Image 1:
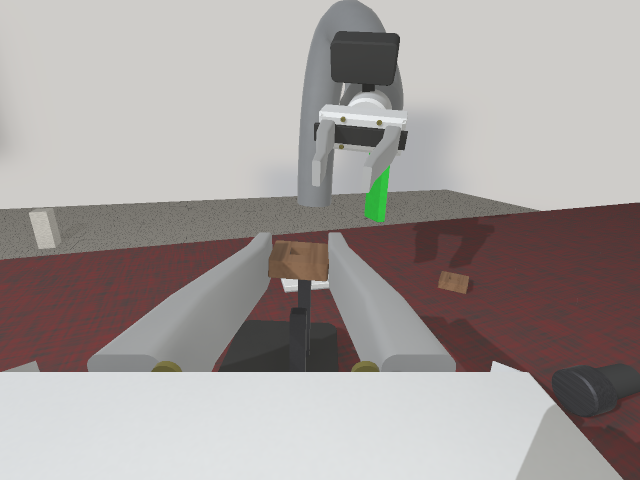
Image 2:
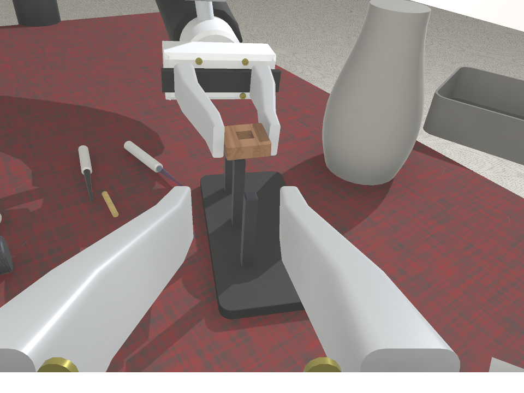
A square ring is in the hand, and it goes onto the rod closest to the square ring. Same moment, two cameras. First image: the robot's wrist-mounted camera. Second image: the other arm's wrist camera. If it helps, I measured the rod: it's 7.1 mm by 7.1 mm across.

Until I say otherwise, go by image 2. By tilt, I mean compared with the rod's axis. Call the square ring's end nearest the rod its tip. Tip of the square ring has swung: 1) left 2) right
2
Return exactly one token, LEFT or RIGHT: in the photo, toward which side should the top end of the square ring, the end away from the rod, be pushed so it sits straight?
RIGHT
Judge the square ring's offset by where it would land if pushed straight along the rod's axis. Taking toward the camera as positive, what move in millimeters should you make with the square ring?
-12.6 mm
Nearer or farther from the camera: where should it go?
farther
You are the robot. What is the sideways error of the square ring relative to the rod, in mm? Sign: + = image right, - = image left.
+3.2 mm
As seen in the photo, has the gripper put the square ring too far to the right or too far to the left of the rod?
It has put it too far to the right.
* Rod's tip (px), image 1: (298, 310)
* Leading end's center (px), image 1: (299, 267)
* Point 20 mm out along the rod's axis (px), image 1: (298, 269)
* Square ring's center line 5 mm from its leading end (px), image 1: (300, 257)
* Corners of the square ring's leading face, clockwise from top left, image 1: (275, 255), (326, 259), (327, 281), (267, 277)
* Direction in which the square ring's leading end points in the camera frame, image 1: [-0.08, 0.94, 0.32]
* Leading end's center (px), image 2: (245, 147)
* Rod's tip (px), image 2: (239, 157)
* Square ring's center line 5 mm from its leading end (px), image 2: (245, 139)
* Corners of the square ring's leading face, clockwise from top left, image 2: (220, 138), (261, 134), (271, 156), (227, 161)
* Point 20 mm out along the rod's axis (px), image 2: (240, 129)
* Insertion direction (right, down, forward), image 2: [-0.07, 0.80, 0.60]
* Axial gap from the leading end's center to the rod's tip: 15.0 mm
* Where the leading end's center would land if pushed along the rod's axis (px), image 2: (244, 168)
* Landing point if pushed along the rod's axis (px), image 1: (299, 296)
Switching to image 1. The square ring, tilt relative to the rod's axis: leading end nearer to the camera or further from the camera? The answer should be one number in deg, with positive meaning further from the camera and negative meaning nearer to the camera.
0.4
